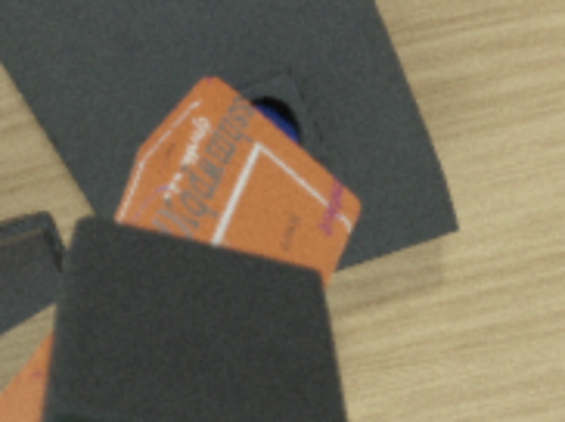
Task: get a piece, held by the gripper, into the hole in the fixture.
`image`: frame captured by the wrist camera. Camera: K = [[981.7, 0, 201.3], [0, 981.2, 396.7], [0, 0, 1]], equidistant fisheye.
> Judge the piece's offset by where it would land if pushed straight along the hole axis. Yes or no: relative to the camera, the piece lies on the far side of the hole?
No

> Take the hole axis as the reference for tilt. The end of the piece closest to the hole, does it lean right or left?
It leans right.

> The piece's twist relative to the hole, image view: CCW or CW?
CCW

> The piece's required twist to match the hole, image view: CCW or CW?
CW

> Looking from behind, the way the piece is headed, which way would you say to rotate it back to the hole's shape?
Clockwise.

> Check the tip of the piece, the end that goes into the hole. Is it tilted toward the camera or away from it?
Away from it

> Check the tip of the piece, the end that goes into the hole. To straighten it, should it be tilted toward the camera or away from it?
Toward the camera

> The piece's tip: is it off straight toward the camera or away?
Away, by 4°.
